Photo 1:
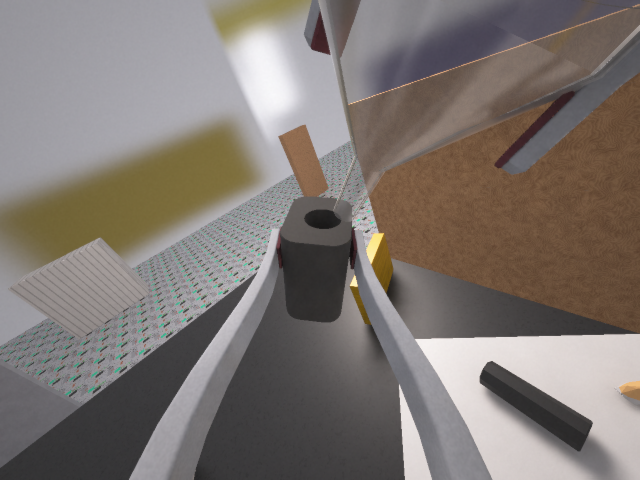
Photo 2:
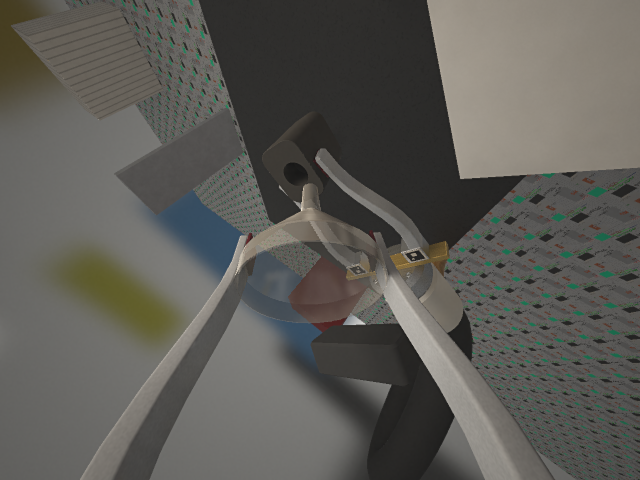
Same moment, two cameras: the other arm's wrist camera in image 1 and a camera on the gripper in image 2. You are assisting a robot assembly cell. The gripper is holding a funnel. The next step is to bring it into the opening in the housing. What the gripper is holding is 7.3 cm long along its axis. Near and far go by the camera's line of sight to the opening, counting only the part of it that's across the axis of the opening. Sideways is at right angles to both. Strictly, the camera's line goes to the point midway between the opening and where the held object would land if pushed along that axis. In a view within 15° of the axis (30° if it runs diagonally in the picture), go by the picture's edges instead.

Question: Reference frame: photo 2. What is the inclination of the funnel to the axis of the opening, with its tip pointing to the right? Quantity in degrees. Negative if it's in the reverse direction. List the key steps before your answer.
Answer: Tip at [310, 189]
50 mm back along its center line: [311, 249]
If it were straight, that would be at [277, 245]
The difference has a component of 30.0 px to the right
At about 2.03 px/mm, that's 30.0 / 2.03 = 14.8 mm
Its rear end leans asin(14.8 / 50) = 17° that way, so its tip points to the left
Answer: -17
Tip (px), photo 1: [344, 213]
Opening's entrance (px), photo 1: [322, 218]
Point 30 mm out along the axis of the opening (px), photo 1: [325, 154]
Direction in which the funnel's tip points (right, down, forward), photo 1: [-0.28, 0.61, 0.74]
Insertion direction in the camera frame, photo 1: [-0.04, 0.81, 0.59]
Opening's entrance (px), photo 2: [295, 174]
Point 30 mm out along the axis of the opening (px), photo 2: [276, 200]
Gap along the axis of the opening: 9.7 mm
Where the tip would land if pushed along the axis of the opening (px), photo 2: [315, 181]
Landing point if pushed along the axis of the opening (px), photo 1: [342, 232]

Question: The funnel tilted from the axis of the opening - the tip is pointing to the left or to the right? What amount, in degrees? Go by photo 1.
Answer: 16 deg left
